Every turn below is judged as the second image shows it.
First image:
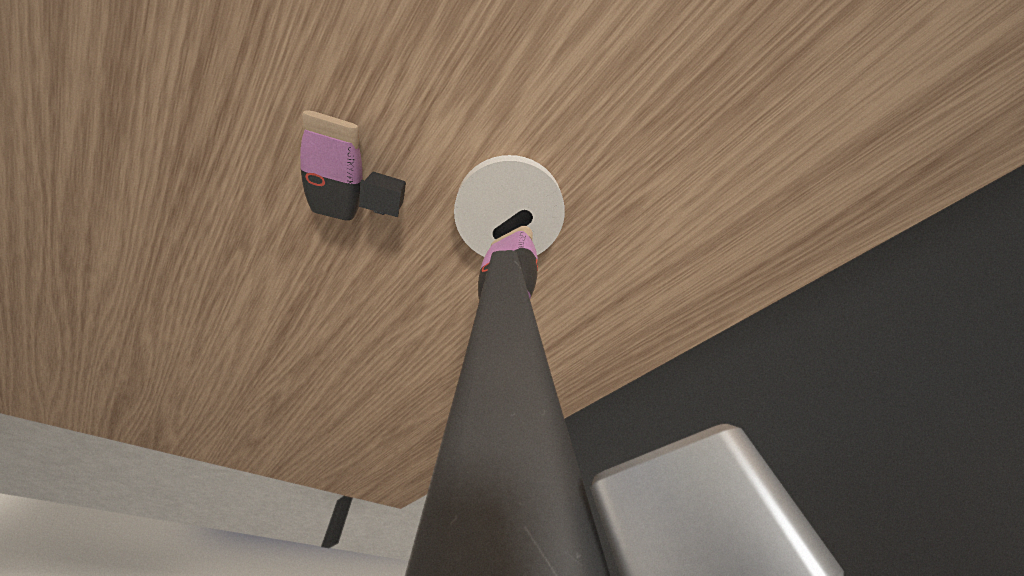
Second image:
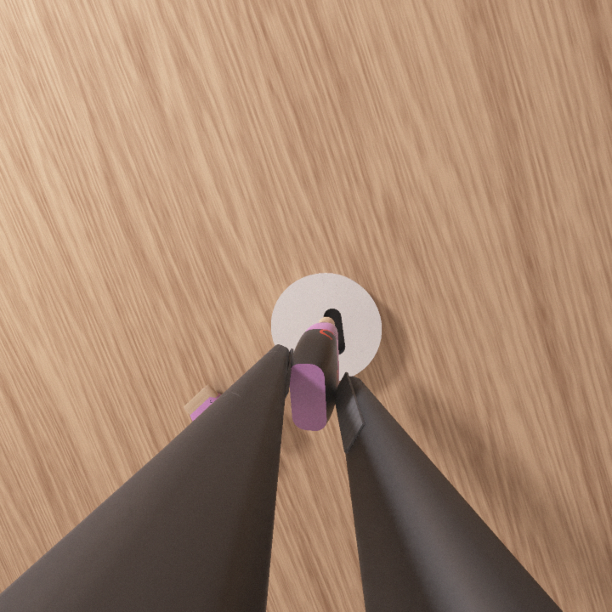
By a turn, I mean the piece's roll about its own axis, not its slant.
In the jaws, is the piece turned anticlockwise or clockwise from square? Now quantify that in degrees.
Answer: 29 degrees anticlockwise

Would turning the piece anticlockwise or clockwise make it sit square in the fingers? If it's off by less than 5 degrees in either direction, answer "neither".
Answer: clockwise
